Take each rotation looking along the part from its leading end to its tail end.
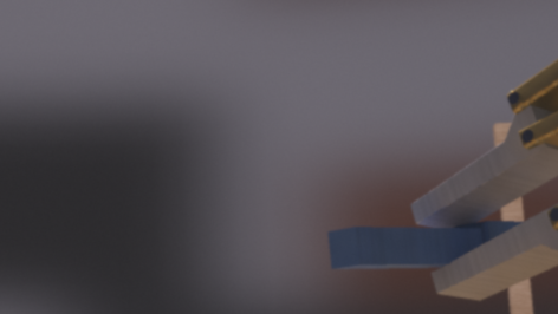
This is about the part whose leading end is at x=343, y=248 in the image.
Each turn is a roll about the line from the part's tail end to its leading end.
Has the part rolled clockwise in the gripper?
yes
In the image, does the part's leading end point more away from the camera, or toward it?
toward
